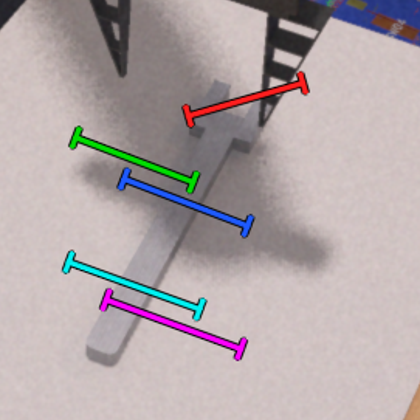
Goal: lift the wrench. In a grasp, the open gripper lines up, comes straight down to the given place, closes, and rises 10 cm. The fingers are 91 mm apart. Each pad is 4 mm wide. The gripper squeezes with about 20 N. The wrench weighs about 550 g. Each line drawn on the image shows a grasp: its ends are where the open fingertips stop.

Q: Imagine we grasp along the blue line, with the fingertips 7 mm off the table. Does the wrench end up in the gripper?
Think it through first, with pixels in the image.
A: Open fingertips: [124, 179] and [247, 226]
Way in: clear.
The fingers overlap it by 5 mm from their tips.
Width at the pads: 20 mm
Once gripped, the pads press on it head-on.
Weight: about 550 g
Center of mass: [183, 202], 0 mm horizontally from the middle of where it's gripped
The pads can hold that.
Answer: Yes.
